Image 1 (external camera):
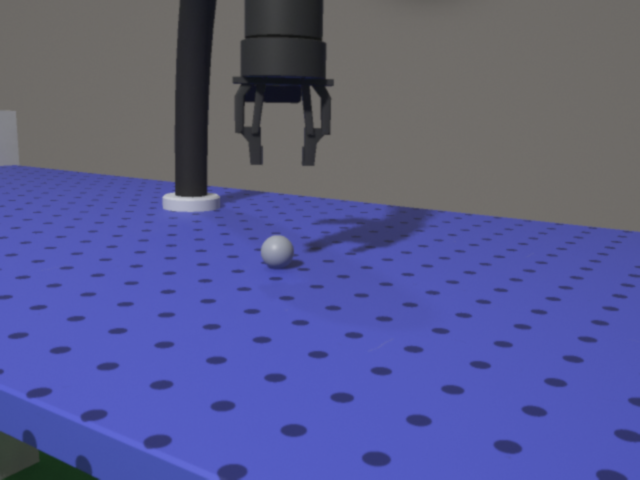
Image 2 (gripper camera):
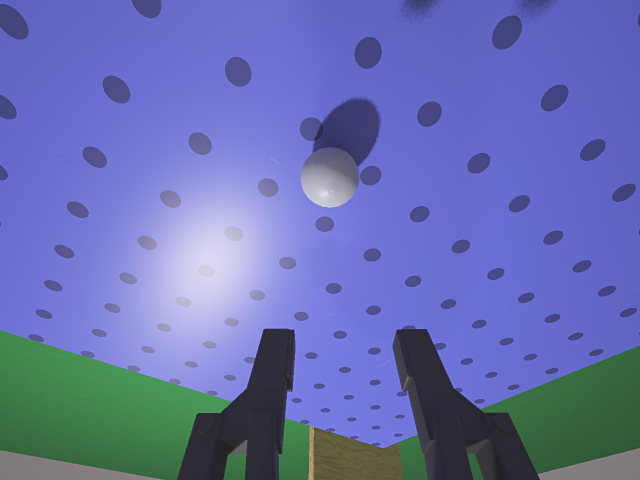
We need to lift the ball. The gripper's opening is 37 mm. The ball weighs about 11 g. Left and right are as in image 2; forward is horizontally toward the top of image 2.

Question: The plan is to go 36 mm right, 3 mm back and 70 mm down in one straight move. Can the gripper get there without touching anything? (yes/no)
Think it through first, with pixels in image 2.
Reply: Path of the gripper's tip: [344, 337] to [399, 232]
Height above the table: 105 mm to 35 mm
Nothing is in the way.
Answer: yes
